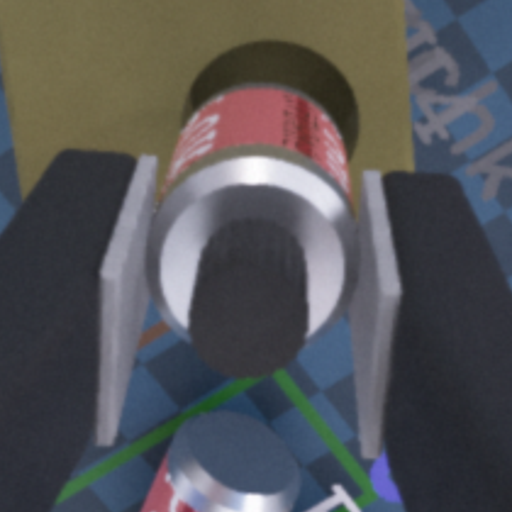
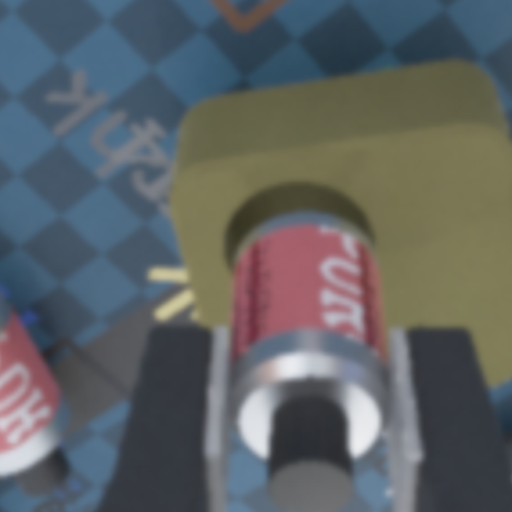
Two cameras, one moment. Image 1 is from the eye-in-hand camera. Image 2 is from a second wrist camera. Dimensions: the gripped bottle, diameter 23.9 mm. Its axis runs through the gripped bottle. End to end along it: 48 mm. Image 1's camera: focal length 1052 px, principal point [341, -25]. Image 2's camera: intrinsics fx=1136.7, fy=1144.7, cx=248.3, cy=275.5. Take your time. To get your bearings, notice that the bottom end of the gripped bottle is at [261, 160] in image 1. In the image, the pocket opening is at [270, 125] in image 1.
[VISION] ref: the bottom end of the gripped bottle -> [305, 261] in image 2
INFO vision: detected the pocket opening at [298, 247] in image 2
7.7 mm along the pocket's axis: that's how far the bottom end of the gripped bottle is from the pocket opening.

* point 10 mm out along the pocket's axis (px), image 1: [269, 152]
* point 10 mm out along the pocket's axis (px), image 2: [299, 281]
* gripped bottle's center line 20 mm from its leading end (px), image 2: [307, 346]
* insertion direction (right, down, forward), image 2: [0.03, -0.59, 0.81]
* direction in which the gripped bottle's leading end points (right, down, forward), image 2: [0.02, -0.66, 0.75]
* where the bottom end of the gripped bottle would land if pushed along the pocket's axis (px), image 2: [305, 236]
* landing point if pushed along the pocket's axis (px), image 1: [262, 138]

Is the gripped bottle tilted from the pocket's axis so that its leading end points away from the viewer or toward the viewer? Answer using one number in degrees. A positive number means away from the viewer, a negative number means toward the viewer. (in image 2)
-5

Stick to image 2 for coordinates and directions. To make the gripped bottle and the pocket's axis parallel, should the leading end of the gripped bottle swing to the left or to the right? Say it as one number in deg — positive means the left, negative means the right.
0

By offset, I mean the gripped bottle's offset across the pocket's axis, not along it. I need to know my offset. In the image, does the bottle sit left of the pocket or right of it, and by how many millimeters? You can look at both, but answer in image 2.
Right of it, 1.1 mm

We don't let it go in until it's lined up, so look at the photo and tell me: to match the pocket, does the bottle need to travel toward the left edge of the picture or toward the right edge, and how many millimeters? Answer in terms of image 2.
Toward the left edge, 1.1 mm

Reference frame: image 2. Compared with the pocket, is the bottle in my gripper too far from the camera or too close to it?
It's too close to the camera.

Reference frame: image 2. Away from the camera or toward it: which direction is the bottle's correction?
Away from the camera.

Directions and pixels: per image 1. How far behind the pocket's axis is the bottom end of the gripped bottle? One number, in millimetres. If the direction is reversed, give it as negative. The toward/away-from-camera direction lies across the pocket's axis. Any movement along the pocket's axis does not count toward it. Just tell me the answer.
+2.3

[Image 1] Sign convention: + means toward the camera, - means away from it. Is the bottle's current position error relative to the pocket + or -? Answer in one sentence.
The error is -.

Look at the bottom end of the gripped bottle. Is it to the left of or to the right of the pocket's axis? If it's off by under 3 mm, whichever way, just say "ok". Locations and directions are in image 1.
ok
